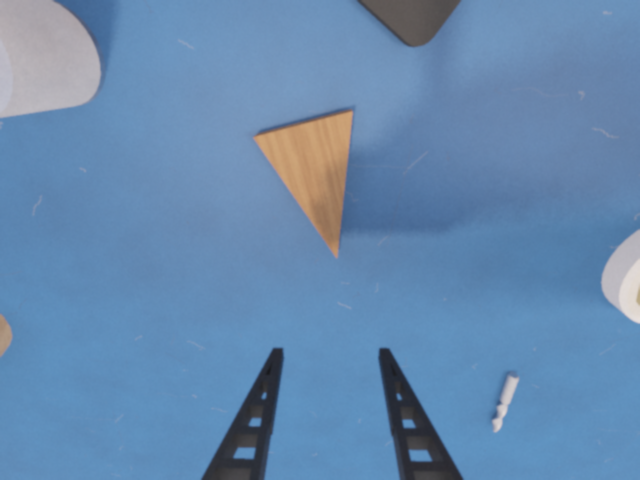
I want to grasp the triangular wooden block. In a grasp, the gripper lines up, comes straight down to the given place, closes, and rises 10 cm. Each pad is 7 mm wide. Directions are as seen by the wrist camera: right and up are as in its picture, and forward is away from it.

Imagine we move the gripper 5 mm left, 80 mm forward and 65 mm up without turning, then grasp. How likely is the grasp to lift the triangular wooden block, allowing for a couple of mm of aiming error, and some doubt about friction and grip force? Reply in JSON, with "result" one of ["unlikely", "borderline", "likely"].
{"result": "likely"}
